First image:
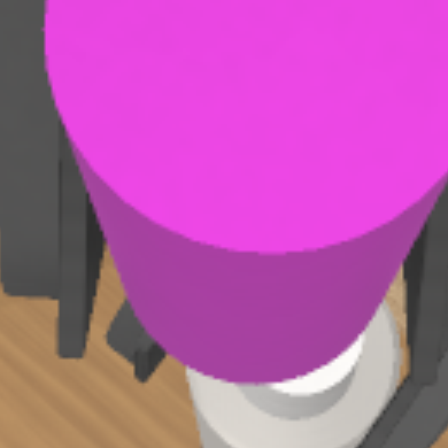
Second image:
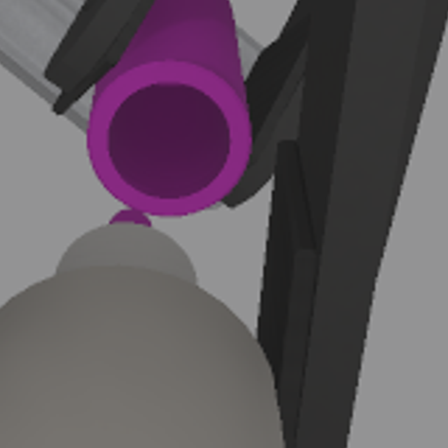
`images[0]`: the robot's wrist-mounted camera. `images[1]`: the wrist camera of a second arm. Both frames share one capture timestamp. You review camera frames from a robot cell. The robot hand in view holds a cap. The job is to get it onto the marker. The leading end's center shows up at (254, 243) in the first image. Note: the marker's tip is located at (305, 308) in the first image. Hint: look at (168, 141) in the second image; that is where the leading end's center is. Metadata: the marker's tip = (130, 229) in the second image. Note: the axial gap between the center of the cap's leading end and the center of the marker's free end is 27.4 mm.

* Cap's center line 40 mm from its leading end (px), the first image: (269, 35)
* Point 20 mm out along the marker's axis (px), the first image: (318, 259)
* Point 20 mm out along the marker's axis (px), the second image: (137, 139)
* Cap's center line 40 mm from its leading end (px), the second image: (170, 28)
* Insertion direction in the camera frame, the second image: [-0.04, 0.33, -0.94]
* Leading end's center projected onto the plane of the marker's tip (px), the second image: (167, 264)
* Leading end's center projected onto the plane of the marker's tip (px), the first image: (250, 313)
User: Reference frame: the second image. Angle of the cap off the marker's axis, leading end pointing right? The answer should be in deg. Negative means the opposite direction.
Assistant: 0
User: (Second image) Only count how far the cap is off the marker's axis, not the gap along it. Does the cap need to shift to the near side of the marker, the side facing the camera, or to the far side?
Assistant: near
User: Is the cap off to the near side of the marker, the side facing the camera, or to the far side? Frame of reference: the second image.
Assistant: far
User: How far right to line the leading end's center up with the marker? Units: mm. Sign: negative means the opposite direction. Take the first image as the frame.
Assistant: 3.7
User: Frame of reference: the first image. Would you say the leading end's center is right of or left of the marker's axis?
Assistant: Left
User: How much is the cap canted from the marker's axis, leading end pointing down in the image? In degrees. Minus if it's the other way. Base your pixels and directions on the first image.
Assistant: 0
